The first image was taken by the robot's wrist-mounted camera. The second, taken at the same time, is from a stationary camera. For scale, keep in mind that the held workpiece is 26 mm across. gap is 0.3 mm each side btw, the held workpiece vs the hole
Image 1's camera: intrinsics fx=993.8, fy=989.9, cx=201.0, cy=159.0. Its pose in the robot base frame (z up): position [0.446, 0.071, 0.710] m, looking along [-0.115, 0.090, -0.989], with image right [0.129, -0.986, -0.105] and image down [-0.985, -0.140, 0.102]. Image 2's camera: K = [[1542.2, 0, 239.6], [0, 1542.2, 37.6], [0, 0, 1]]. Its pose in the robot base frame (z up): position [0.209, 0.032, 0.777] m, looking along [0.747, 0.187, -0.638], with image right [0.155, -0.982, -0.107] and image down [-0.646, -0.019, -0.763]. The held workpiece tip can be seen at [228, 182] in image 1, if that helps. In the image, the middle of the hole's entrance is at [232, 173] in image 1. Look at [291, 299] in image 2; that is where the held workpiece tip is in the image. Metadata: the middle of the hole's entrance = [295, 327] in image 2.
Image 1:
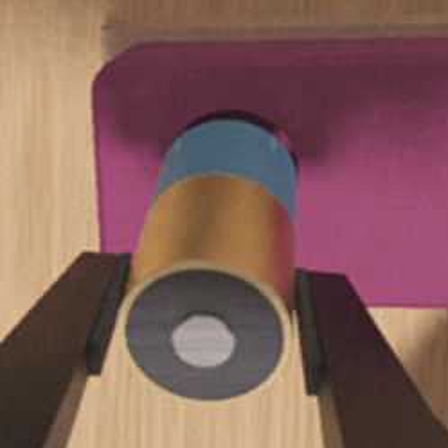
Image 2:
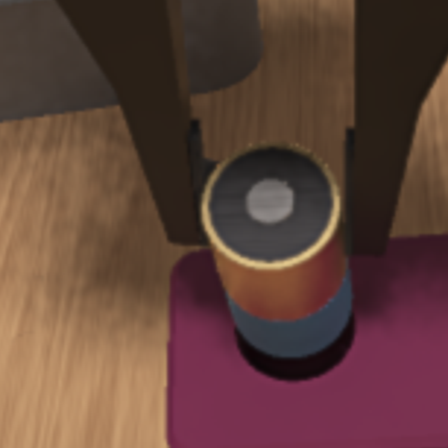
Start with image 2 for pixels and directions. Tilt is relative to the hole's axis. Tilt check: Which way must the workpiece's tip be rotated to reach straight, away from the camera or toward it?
The tip must be rotated 12° toward the camera.
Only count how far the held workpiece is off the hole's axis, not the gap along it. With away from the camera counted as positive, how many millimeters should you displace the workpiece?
-1 mm
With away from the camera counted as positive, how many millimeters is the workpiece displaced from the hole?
1 mm
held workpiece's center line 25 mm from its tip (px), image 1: [217, 249]
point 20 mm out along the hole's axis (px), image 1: [224, 201]
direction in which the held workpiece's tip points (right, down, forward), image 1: [0.10, -0.43, 0.90]
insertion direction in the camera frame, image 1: [0.10, -0.24, 0.97]
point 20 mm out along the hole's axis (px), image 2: [287, 276]
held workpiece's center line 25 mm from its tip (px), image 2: [281, 254]
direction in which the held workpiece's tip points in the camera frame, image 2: [0.11, 0.50, 0.86]
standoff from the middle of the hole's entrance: 10 mm
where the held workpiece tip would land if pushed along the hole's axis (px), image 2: [295, 323]
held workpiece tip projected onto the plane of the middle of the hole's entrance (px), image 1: [232, 169]
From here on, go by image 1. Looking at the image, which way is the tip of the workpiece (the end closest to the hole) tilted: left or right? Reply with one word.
left
